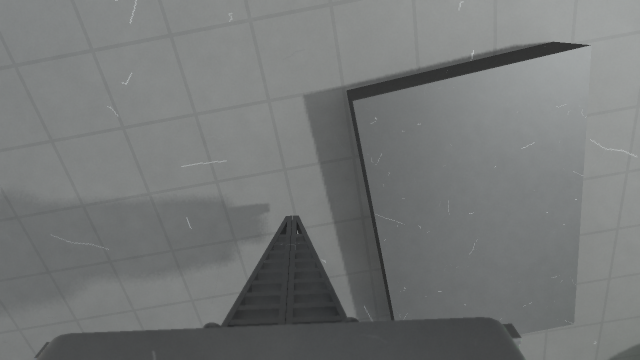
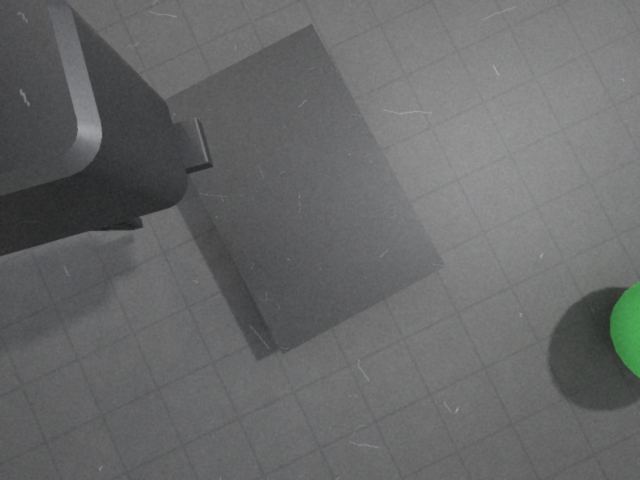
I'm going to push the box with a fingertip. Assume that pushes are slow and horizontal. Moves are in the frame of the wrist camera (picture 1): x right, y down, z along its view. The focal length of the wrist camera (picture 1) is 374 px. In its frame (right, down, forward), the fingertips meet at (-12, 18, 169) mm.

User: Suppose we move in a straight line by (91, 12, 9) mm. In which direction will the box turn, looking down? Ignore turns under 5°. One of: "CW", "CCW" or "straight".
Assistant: CCW
